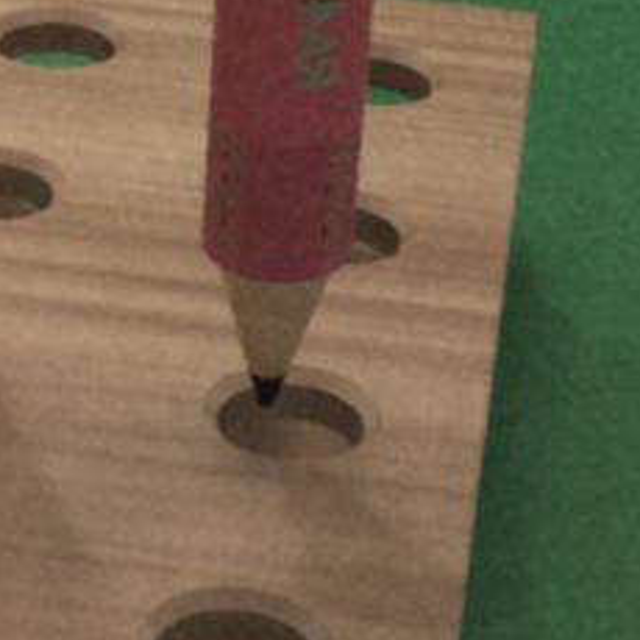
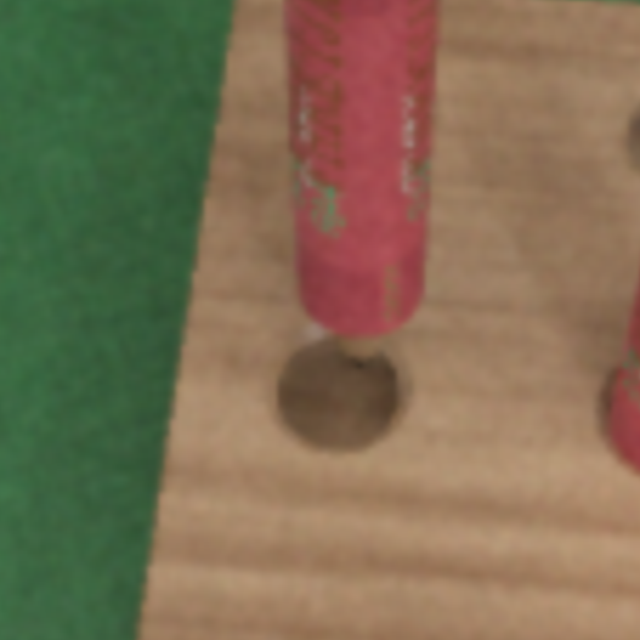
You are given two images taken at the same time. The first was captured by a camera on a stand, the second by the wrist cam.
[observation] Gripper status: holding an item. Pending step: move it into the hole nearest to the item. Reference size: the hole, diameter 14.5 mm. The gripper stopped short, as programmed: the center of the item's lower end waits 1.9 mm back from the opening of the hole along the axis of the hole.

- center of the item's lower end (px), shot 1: (265, 404)
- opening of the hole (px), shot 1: (291, 411)
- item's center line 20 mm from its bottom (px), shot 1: (277, 226)
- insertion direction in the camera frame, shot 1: [-0.04, 0.83, 0.55]
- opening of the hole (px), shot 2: (338, 386)
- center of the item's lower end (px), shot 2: (360, 362)
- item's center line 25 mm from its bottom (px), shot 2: (360, 248)
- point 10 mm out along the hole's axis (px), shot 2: (336, 347)
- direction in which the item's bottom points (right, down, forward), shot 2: [0.01, 0.47, 0.88]
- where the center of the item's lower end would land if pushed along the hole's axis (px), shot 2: (360, 369)
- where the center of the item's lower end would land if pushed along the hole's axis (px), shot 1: (264, 420)
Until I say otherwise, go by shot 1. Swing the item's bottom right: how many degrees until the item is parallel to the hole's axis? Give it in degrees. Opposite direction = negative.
-0.7
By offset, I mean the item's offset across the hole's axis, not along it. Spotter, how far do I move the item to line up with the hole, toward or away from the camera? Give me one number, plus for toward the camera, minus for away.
-2.2 mm
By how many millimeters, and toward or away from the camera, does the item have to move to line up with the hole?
2.2 mm away from the camera.
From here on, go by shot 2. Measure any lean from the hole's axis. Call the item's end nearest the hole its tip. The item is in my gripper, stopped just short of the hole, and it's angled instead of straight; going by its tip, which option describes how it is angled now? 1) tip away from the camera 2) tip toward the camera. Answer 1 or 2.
2
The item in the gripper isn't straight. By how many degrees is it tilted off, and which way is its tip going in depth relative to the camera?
2.2°, tip toward the camera
